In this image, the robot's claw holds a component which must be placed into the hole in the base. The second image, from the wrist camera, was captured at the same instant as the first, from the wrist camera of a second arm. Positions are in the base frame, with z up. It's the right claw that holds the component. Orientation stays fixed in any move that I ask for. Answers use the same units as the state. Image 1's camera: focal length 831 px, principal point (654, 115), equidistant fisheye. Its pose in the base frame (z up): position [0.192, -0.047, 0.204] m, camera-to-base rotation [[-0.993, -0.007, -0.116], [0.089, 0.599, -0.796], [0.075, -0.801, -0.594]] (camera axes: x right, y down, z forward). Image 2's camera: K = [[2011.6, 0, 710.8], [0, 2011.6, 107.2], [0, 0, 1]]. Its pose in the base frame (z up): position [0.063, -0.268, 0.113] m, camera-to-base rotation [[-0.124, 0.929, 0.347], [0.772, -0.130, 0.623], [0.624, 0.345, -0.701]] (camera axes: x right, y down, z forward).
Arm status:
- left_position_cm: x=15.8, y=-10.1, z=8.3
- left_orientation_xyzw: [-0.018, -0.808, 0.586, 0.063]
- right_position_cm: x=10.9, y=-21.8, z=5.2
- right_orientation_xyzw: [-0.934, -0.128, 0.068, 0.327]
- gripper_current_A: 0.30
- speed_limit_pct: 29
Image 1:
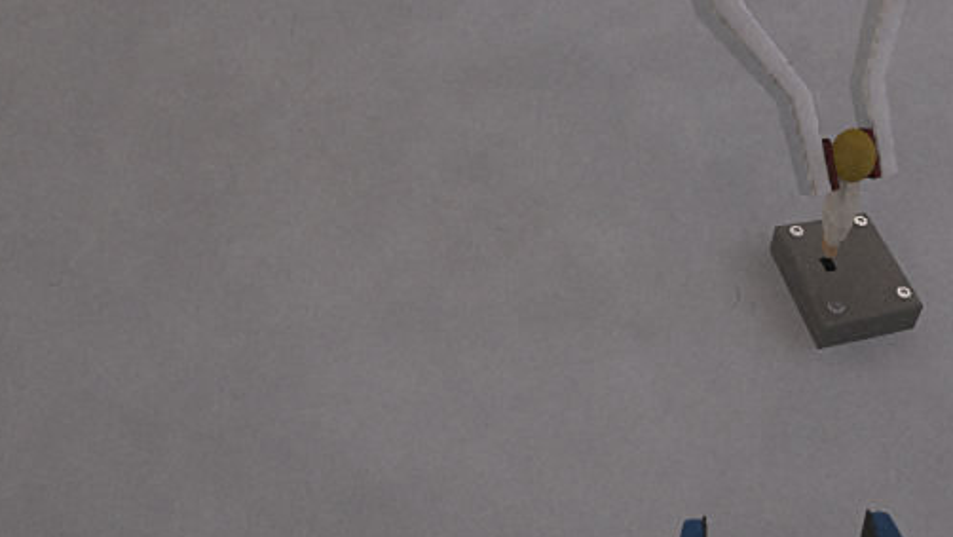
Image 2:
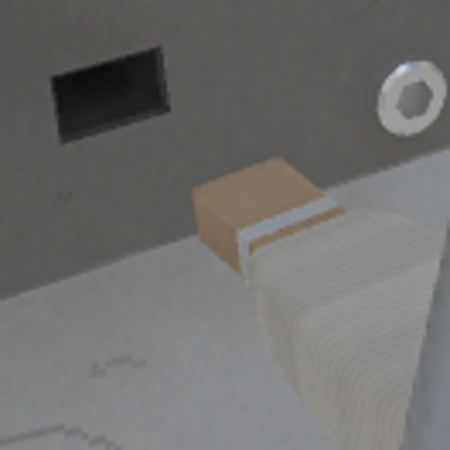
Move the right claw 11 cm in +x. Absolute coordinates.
x=21.9, y=-21.8, z=5.2
